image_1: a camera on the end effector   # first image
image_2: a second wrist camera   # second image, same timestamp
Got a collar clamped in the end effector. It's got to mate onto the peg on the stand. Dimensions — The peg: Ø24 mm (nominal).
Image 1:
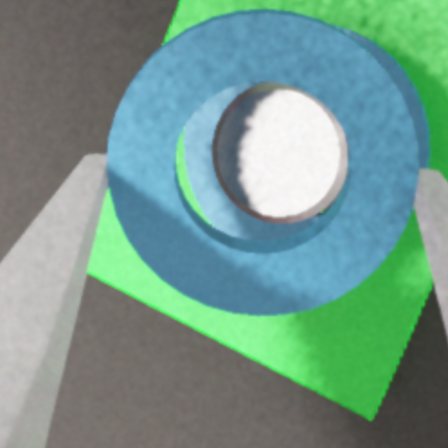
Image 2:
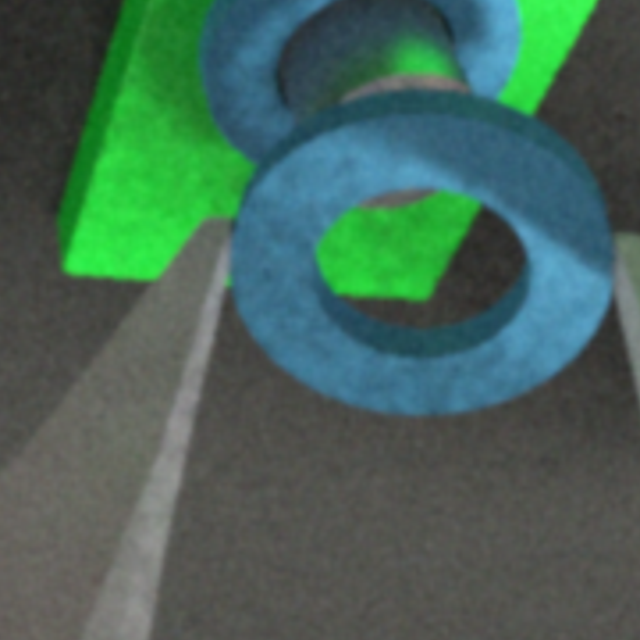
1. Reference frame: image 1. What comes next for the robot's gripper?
Swing the collar's back end 15.9 degrees left and 10.6 degrees toward the top of the picture, pivoting on its leading end. Shift the collar 1.8 mm left. Then push it straight on.
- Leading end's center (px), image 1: [261, 158]
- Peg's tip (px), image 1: [277, 152]
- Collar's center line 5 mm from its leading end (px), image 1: [262, 167]
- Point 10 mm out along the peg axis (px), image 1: [261, 157]
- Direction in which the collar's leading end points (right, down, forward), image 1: [0.01, -0.19, 0.98]
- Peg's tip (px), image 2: [400, 151]
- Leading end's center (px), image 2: [421, 247]
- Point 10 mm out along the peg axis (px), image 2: [421, 205]
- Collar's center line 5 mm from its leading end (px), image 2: [421, 273]
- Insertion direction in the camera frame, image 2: [-0.25, -0.66, 0.71]
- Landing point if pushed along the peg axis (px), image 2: [387, 155]
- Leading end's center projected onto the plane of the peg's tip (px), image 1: [287, 151]
